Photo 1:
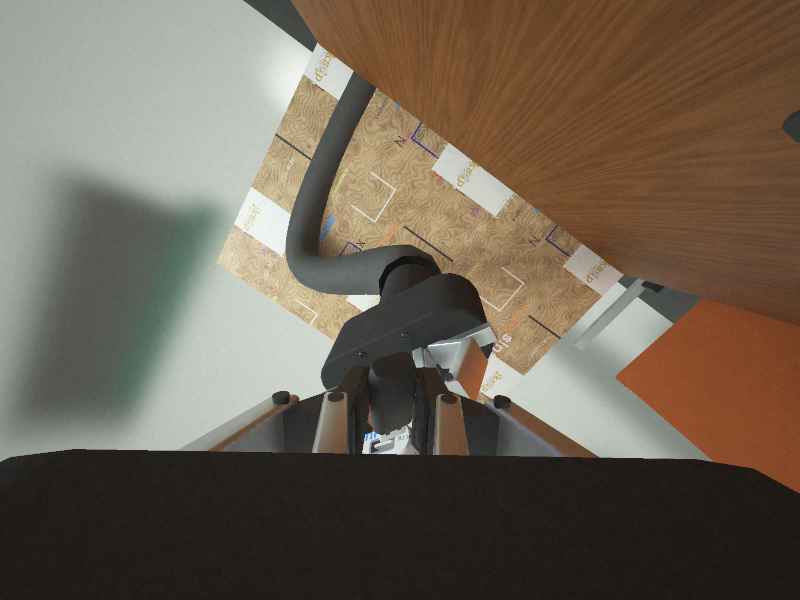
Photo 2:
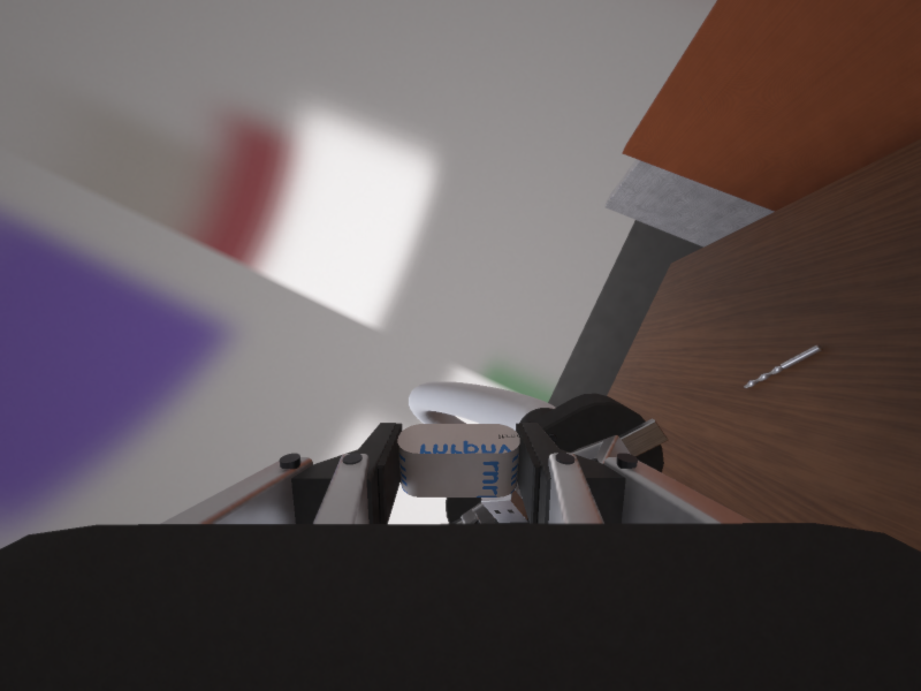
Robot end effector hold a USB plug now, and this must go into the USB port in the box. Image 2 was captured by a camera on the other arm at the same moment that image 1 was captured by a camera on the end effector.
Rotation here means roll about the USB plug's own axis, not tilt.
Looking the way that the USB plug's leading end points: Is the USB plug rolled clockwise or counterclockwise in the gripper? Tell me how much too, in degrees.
Counterclockwise, 25 degrees

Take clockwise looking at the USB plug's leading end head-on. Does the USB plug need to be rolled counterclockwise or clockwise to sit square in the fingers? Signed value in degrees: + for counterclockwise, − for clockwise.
25
